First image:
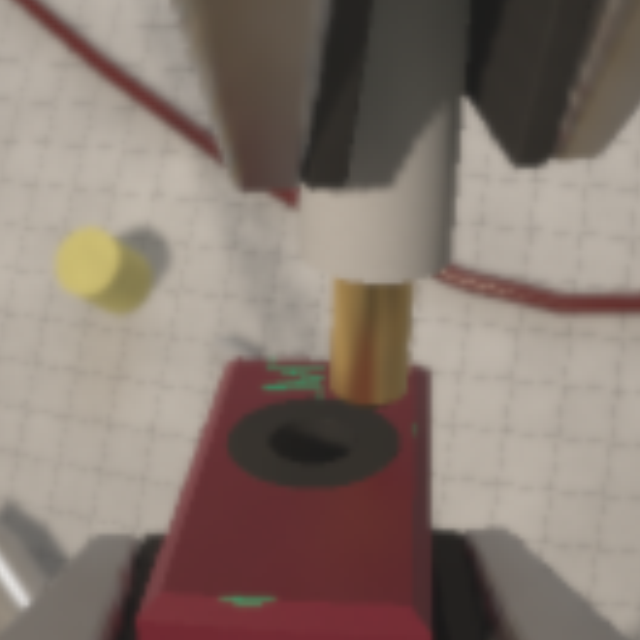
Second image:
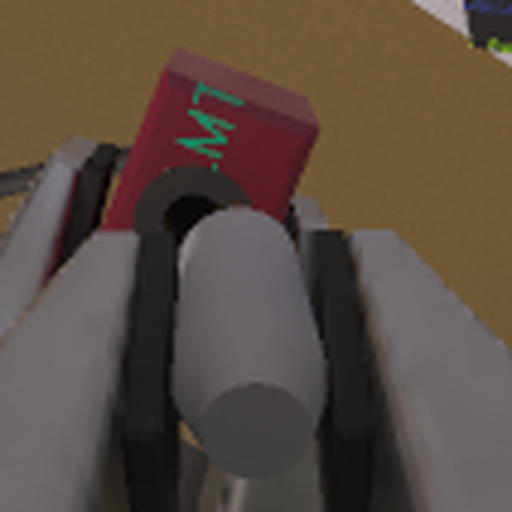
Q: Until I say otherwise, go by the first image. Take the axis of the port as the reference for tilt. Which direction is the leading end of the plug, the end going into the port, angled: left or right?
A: left
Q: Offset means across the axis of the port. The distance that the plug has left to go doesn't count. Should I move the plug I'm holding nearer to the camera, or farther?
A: I should move it nearer.
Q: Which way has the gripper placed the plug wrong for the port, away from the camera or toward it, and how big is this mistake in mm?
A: Away from the camera, 1.5 mm.
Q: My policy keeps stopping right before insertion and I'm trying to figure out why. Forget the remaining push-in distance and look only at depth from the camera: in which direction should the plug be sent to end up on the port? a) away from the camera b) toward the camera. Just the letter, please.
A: b
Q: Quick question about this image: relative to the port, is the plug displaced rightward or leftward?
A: It's displaced rightward.
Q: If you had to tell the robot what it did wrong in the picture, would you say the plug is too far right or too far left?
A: I'd say it's too far right.
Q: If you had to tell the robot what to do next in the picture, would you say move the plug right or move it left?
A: I'd say move it left.
